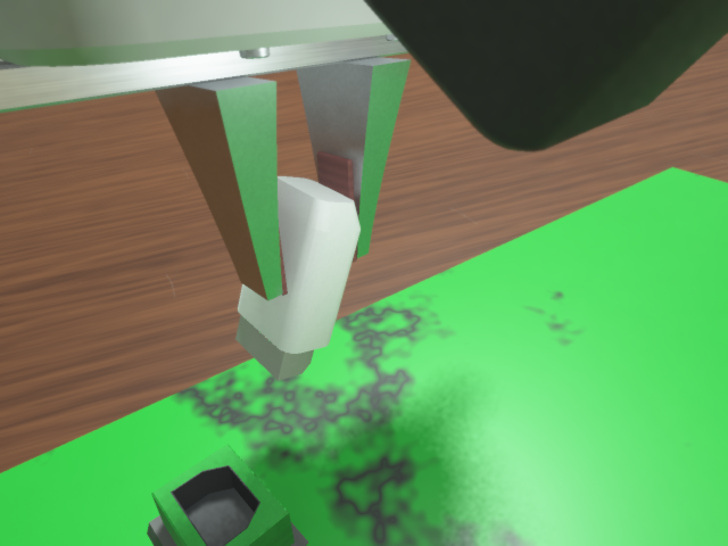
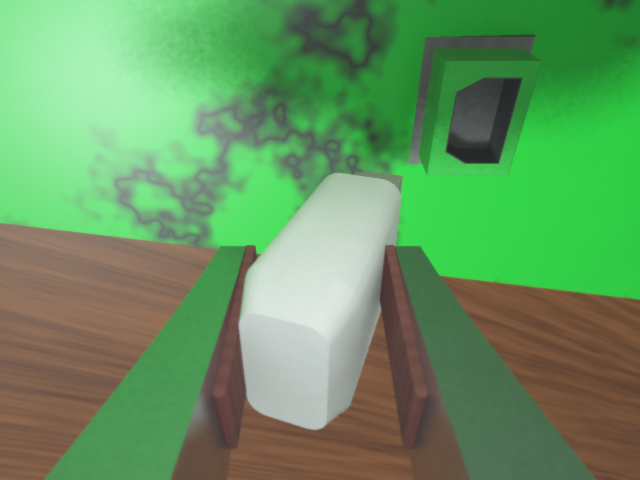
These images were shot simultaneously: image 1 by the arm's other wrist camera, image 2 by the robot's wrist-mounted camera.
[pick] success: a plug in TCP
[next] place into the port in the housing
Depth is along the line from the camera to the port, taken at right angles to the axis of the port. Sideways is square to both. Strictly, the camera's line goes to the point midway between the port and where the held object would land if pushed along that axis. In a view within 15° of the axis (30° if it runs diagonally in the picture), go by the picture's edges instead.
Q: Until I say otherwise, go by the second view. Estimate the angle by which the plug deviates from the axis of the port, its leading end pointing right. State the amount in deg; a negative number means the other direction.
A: 14
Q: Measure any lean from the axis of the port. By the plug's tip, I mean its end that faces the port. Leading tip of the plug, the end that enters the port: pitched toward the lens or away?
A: Away
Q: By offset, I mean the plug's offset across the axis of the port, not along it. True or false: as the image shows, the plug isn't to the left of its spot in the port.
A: False
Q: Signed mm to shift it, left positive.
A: -31.6 mm
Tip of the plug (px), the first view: (275, 355)
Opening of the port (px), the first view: (218, 501)
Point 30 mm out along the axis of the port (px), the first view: (192, 415)
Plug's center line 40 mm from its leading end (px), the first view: (307, 220)
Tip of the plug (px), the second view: (367, 214)
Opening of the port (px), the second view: (480, 123)
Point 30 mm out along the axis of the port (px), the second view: (527, 182)
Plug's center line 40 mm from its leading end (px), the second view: (305, 334)
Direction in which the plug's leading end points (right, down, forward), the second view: [0.32, -0.49, 0.81]
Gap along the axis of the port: 22.1 mm
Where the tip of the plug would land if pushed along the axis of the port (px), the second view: (360, 168)
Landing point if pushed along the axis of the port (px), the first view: (285, 412)
